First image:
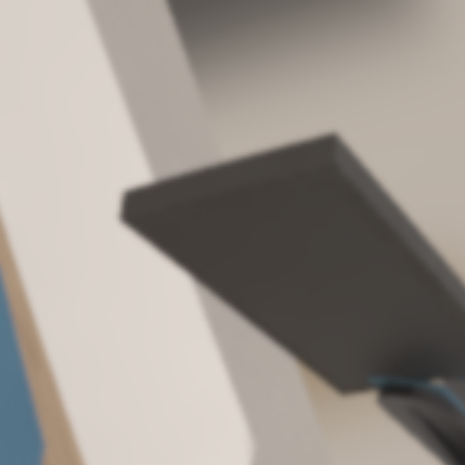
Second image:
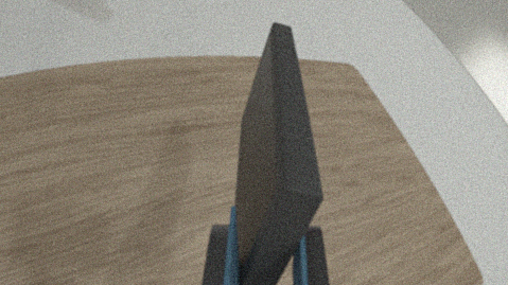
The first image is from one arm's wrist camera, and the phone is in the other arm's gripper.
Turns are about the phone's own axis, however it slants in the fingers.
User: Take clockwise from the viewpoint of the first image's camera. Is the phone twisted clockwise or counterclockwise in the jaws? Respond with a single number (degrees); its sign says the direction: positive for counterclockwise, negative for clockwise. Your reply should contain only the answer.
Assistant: 16
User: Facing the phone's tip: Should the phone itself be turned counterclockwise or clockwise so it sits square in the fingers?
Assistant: clockwise
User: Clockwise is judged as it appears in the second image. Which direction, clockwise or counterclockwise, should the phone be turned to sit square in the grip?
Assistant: counterclockwise
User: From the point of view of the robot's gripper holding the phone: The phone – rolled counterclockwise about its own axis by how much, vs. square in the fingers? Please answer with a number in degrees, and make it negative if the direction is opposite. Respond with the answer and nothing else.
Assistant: -16
